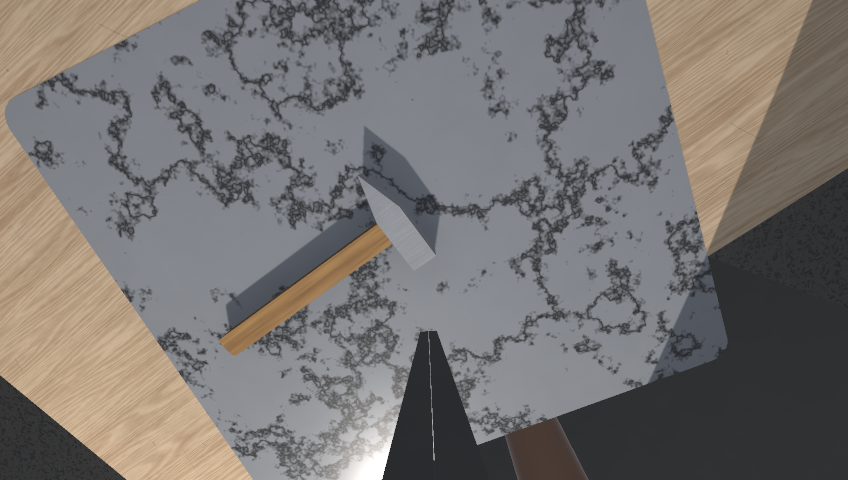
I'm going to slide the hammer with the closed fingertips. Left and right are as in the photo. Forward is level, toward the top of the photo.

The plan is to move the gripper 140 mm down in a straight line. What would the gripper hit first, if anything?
Nothing
